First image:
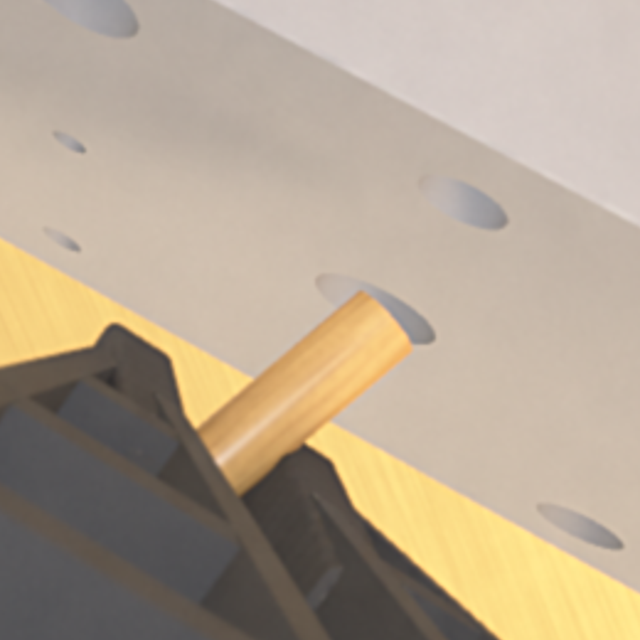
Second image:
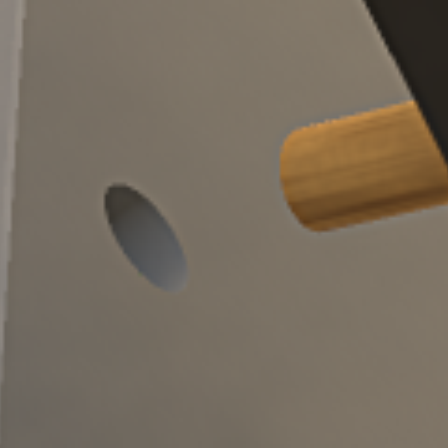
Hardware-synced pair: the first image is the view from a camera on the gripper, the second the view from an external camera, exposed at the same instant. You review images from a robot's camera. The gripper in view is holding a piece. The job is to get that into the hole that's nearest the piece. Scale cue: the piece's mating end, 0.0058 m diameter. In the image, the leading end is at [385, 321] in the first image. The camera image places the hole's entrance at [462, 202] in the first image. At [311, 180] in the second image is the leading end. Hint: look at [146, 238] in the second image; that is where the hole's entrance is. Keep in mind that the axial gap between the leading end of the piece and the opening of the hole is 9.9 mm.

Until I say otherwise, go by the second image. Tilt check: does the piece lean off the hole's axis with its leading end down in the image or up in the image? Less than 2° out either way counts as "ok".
Up
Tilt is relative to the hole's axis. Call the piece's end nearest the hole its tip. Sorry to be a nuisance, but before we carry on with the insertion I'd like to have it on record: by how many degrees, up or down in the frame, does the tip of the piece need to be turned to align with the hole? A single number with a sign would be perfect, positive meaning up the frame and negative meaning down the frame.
-17°
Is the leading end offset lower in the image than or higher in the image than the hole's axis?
Lower
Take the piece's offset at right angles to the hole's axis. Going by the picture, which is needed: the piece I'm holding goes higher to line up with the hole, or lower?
higher
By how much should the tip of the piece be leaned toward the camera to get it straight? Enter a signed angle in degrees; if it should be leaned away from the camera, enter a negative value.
14°
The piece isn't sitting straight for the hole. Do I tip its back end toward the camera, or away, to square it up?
Away
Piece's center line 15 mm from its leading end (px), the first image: [228, 453]
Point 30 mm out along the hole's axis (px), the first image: [269, 563]
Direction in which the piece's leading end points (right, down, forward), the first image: [0.77, -0.64, 0.05]
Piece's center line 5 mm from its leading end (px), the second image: [385, 162]
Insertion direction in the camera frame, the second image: [-0.73, 0.54, 0.42]
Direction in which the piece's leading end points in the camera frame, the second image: [-0.75, 0.22, 0.62]
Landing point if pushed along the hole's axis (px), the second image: [176, 271]
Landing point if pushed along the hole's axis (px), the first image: [445, 208]
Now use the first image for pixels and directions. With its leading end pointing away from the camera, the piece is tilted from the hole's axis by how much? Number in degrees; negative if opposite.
-6
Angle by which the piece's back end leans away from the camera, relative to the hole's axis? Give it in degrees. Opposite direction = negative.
6
